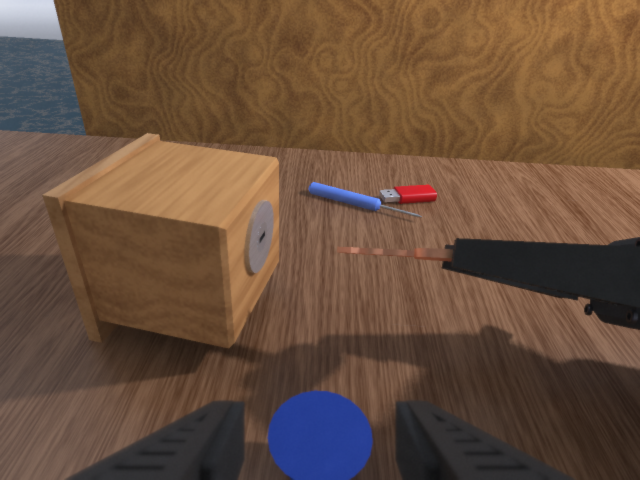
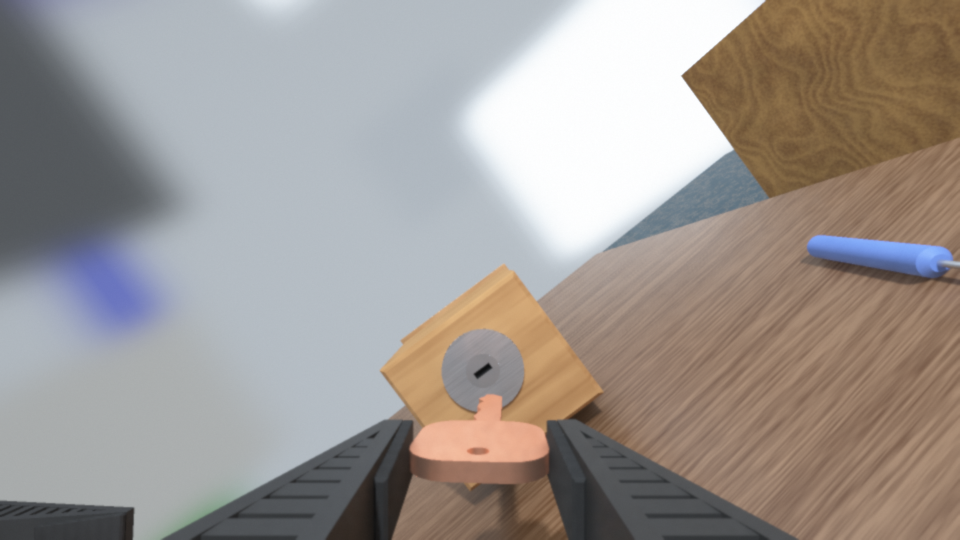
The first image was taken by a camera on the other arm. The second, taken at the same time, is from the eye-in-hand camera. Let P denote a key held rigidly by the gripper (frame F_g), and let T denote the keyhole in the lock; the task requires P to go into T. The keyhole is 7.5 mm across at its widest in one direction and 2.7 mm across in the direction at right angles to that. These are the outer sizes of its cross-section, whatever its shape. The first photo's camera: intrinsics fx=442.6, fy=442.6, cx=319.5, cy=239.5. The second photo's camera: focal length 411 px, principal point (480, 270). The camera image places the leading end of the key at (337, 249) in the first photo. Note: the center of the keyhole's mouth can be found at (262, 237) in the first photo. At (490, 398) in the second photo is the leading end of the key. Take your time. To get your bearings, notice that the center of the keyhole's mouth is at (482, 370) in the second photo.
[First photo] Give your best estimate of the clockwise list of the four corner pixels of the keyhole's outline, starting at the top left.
(265, 230), (265, 235), (259, 244), (259, 238)

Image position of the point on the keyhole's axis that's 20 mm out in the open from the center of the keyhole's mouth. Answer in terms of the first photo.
(306, 244)

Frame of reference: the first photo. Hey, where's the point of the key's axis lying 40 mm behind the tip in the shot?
(433, 254)

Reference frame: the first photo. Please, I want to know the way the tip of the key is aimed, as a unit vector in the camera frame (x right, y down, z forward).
[-0.97, -0.05, 0.23]

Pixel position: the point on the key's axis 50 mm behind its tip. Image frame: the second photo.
(479, 455)

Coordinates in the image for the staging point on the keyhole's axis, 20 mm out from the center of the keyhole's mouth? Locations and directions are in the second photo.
(483, 386)

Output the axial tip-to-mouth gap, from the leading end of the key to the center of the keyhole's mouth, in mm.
34 mm

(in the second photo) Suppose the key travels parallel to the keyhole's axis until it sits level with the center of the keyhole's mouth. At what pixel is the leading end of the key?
(487, 370)

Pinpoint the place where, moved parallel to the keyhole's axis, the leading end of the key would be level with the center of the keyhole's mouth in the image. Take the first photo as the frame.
(263, 236)

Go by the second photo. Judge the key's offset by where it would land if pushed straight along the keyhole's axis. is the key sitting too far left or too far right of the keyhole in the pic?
too far right

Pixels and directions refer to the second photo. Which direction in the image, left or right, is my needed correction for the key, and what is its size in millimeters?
Left, 2 mm

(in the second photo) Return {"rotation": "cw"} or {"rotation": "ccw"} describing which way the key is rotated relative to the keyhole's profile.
{"rotation": "cw"}

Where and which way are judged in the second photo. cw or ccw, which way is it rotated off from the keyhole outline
cw

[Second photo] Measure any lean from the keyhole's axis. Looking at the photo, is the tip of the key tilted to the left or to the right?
To the right.

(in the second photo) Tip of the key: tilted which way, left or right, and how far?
4° to the right

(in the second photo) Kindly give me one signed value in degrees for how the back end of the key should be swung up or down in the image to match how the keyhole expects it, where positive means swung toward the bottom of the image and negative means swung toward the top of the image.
+6°

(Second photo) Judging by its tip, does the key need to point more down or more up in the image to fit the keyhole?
up

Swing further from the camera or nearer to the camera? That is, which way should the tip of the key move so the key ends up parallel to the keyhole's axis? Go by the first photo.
Nearer
